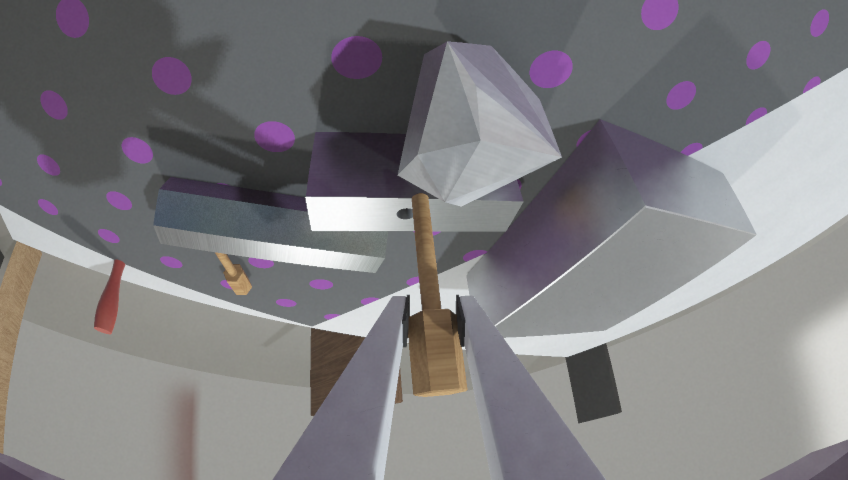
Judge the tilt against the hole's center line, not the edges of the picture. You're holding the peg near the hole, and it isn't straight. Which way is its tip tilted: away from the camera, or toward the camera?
toward
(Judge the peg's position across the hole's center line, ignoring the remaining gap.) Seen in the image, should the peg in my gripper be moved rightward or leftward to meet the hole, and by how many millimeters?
Leftward, 6.2 mm
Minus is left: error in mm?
6.2 mm
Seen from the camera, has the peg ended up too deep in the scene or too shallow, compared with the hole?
Too shallow
